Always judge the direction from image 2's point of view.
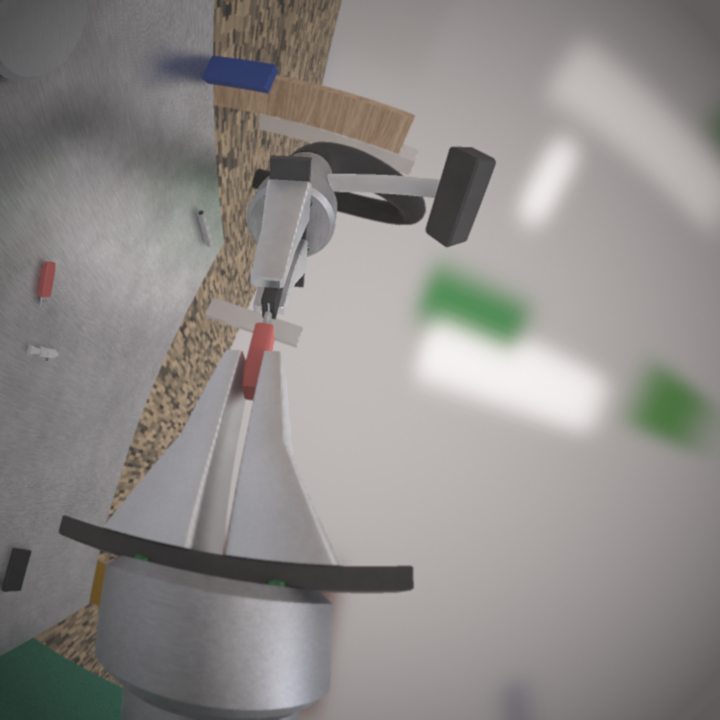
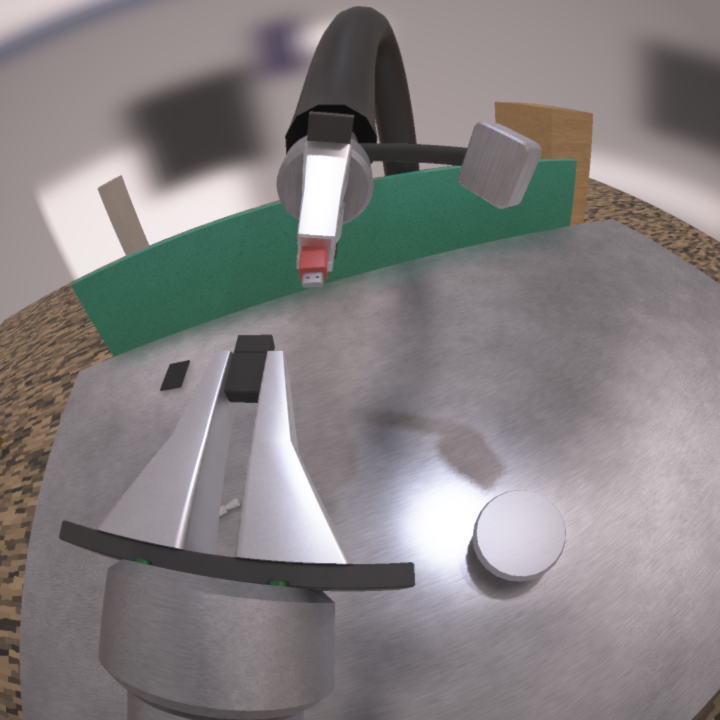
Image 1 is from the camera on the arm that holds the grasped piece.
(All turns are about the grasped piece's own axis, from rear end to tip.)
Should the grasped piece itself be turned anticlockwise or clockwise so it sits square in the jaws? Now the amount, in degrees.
clockwise, 8°
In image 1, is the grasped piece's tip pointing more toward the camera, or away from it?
away
